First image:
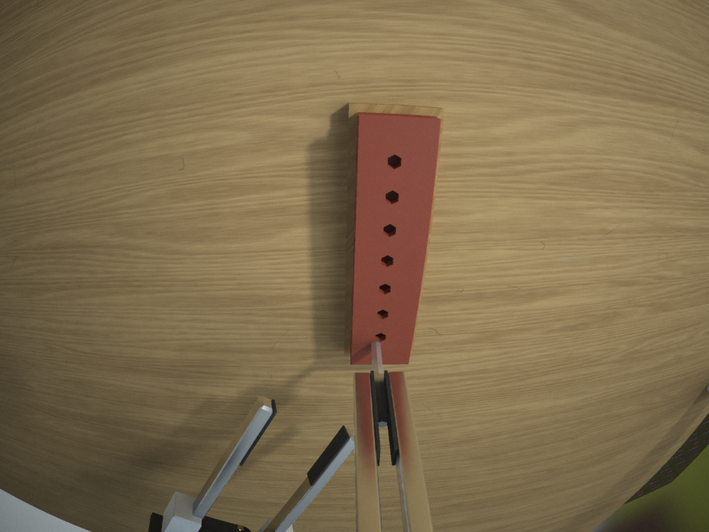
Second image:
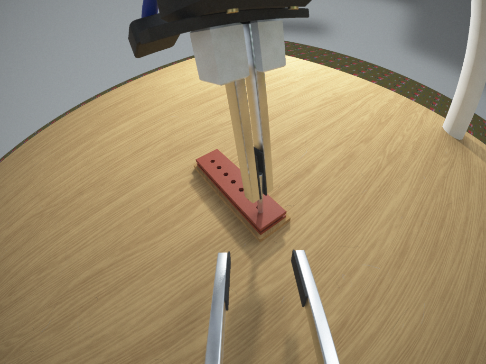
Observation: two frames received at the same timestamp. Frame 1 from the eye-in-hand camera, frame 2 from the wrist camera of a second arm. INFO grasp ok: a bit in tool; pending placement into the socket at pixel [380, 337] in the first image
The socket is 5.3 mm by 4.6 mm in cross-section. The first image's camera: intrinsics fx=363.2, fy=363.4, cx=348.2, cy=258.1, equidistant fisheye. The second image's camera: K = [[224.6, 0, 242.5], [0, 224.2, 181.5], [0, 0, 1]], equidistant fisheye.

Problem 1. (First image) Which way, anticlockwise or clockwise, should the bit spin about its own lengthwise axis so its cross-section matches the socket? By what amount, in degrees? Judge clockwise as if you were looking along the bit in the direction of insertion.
Unclear from this view: probably between 20 degrees clockwise and 10 degrees anticlockwise. I'd look again from closer, or from another side.
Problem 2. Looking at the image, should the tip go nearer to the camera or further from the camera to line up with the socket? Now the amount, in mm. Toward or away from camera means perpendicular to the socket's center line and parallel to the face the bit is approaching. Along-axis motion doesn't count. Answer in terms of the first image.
3.9 mm nearer
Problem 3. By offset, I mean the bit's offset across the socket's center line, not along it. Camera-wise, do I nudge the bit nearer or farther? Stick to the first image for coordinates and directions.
nearer
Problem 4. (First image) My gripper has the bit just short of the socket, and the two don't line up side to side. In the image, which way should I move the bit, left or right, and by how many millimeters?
Right, 2.4 mm
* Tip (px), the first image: [375, 344]
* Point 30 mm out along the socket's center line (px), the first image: [385, 389]
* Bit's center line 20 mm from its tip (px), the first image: [378, 377]
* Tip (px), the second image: [260, 211]
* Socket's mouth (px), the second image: [259, 207]
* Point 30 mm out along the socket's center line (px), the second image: [258, 182]
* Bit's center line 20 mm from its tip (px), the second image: [260, 195]
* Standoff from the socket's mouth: 0.1 mm
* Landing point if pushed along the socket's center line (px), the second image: [260, 211]
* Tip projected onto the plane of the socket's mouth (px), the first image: [375, 344]
